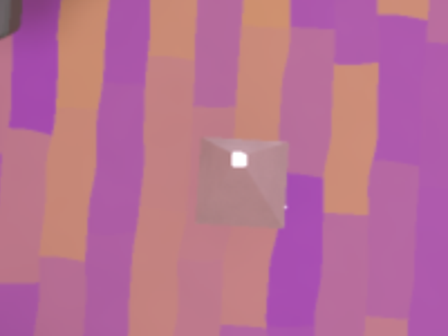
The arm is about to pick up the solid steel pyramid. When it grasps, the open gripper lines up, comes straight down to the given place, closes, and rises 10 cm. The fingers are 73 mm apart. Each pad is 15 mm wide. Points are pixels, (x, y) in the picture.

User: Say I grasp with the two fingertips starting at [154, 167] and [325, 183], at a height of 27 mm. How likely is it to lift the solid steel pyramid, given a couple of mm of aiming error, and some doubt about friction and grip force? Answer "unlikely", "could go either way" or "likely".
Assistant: likely
